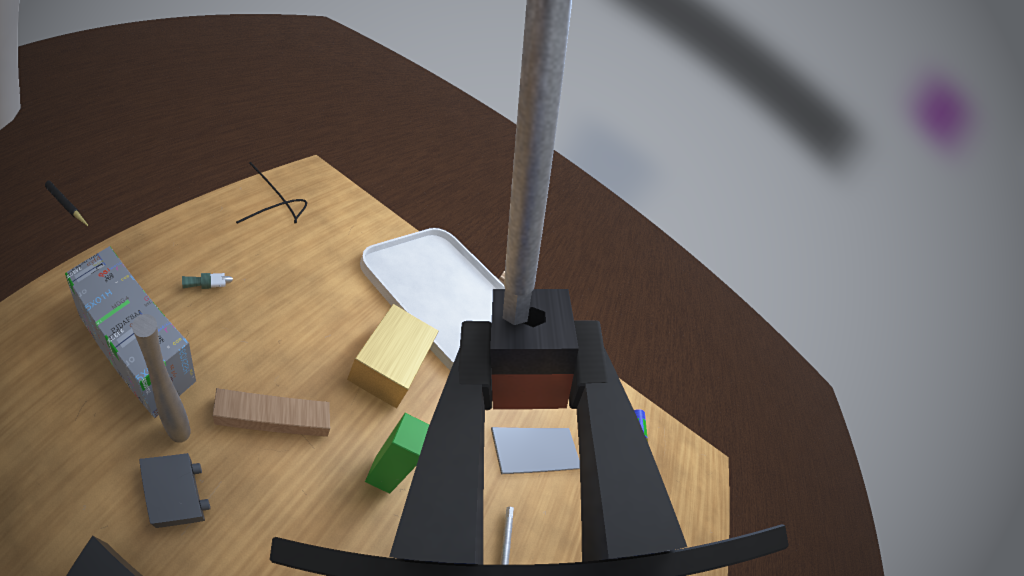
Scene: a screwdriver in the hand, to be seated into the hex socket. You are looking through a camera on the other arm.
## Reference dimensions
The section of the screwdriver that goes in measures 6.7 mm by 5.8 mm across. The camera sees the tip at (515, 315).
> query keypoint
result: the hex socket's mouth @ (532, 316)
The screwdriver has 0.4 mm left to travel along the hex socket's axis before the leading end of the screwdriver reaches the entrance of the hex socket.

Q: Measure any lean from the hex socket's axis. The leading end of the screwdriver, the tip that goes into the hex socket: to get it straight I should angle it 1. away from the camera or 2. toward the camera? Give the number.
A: 2
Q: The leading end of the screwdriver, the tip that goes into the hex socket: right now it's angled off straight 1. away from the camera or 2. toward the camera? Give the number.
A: 1
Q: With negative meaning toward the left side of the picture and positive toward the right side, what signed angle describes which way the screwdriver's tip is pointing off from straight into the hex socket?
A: -4°
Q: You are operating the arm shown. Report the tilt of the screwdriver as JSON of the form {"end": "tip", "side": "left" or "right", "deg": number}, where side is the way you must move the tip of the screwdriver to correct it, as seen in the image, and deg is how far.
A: {"end": "tip", "side": "right", "deg": 4}
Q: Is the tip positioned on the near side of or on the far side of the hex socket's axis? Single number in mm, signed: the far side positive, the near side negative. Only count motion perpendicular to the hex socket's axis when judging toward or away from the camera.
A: -0.3
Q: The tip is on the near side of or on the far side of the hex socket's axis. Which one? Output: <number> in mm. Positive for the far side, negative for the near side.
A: -0.3
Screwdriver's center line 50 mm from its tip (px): (538, 104)
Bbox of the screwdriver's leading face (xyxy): [504, 307, 526, 324]
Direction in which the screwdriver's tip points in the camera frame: [-0.06, 0.73, 0.68]
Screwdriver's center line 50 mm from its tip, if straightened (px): (519, 98)
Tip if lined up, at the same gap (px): (532, 315)
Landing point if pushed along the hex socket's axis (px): (515, 317)
